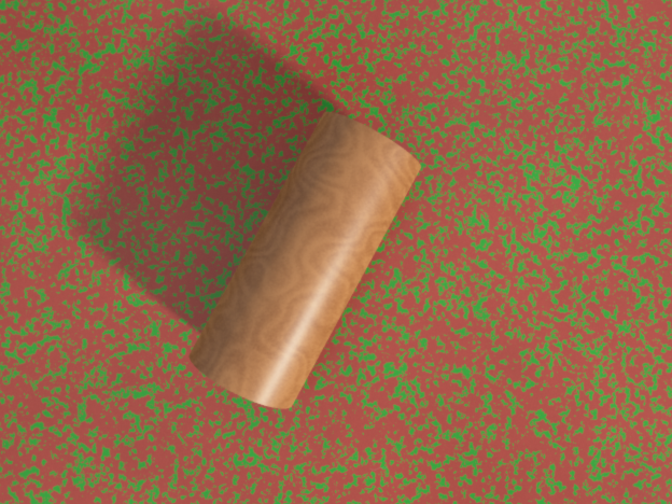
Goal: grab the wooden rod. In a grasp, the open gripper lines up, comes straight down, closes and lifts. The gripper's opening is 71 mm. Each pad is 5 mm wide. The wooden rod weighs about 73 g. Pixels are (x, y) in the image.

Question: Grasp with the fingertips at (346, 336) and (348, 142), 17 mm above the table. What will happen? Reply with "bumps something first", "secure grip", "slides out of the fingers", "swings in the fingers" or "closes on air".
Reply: bumps something first
